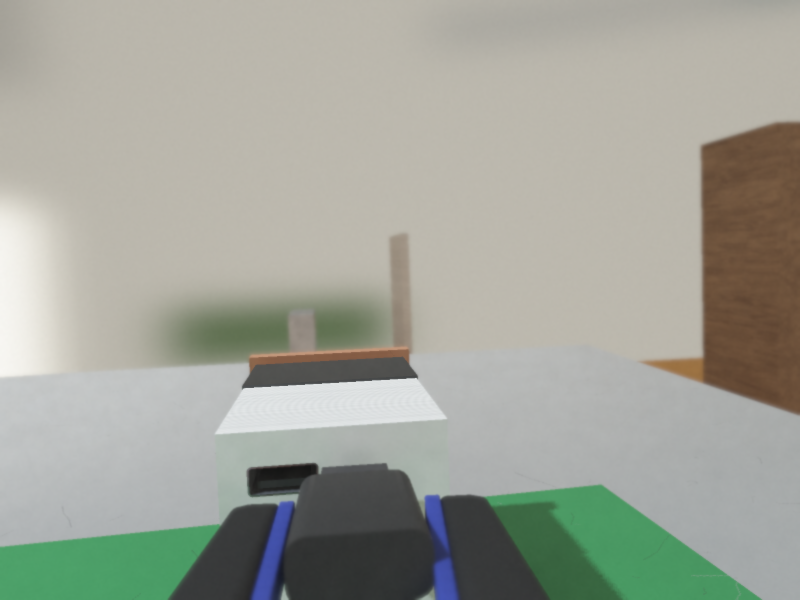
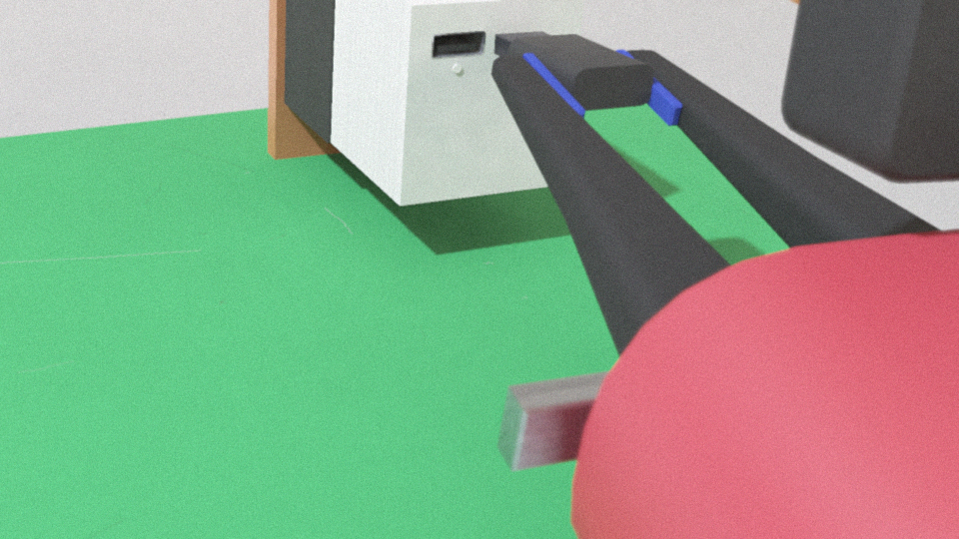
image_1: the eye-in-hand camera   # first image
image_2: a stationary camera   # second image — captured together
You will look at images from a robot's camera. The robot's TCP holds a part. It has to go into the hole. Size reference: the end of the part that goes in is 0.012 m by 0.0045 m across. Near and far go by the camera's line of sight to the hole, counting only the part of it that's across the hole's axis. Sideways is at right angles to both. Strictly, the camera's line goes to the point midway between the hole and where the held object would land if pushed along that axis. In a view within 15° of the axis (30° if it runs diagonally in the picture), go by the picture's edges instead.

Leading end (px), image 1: (354, 477)
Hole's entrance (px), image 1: (283, 479)
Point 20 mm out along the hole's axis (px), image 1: (274, 524)
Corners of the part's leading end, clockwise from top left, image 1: (321, 466), (387, 462), (388, 487), (322, 491)
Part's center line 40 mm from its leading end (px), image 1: (360, 567)
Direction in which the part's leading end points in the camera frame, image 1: [-0.08, 0.01, 1.00]
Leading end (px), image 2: (518, 42)
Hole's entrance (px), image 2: (458, 44)
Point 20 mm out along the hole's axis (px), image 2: (502, 72)
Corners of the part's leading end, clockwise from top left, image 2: (494, 33), (542, 30), (541, 50), (493, 54)
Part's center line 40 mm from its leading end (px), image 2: (613, 87)
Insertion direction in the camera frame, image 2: [-0.46, -0.42, 0.78]
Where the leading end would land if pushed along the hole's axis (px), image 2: (511, 38)
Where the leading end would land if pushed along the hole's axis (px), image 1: (354, 471)

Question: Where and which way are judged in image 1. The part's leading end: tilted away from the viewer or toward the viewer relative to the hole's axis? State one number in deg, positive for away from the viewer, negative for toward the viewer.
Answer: +4

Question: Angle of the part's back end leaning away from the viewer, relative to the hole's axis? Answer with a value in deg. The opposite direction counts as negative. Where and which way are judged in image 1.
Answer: -4

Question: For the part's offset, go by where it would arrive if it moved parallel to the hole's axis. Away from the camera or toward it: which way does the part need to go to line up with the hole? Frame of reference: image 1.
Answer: away

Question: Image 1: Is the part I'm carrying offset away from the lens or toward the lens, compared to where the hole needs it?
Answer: It's offset toward the lens.

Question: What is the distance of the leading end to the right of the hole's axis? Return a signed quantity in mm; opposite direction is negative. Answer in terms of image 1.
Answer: +13

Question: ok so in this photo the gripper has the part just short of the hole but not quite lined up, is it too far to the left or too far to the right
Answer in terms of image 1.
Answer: too far to the right

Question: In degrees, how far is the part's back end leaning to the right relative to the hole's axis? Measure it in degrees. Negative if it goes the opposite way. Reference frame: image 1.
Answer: -2
